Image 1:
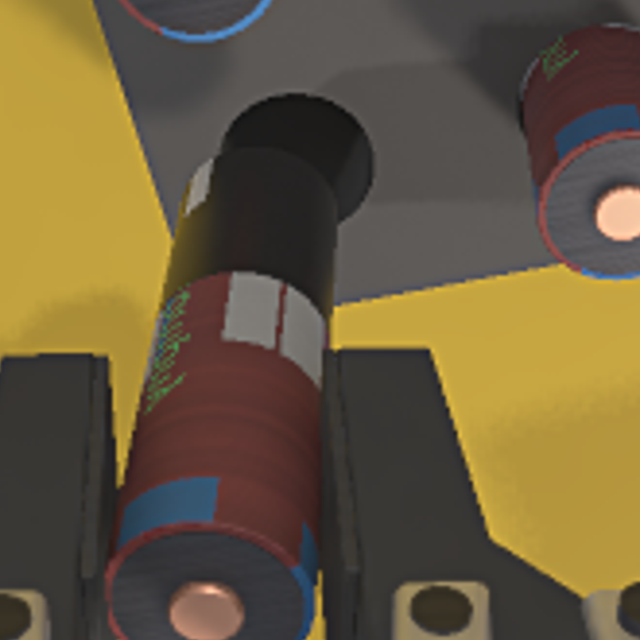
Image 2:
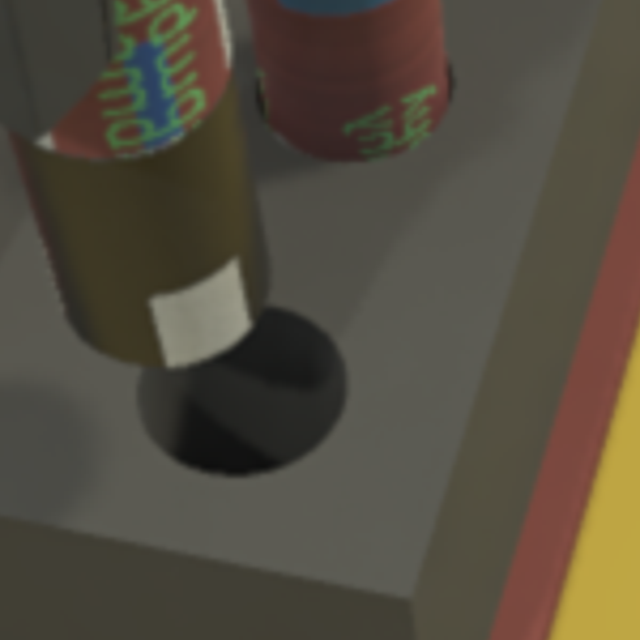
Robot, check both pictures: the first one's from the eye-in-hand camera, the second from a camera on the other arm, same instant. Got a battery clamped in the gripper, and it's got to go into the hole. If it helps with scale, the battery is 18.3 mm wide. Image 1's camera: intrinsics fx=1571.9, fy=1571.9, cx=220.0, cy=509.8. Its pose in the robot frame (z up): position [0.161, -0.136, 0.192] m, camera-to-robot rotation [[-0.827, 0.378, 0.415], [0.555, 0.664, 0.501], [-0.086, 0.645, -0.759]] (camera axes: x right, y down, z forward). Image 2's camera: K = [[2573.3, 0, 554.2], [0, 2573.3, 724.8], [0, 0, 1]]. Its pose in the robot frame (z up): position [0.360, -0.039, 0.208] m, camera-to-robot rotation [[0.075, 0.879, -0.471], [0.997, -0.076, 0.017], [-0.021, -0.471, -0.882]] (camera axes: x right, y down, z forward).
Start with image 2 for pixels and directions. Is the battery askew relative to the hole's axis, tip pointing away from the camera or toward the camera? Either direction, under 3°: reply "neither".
neither
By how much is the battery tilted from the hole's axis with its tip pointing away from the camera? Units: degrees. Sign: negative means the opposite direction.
0
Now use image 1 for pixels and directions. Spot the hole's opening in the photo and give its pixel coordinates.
(296, 166)
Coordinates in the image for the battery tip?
(259, 217)
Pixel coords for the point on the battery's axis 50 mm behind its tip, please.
(222, 493)
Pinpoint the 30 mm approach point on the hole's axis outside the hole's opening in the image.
(282, 296)
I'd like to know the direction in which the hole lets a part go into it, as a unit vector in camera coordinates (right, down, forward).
[0.09, -0.64, 0.76]
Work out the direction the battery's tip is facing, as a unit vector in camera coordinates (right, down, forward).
[0.09, -0.64, 0.76]
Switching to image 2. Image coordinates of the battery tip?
(166, 283)
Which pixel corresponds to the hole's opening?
(242, 388)
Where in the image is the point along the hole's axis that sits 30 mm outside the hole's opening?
(195, 174)
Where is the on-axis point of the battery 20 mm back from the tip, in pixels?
(127, 125)
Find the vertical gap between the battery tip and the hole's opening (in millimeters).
17.8 mm
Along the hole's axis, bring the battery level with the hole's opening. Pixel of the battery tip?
(196, 403)
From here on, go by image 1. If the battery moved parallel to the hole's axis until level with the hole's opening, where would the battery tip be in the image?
(268, 144)
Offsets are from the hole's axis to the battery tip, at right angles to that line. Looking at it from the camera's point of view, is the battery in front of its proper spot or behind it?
front
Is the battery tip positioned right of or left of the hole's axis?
Left
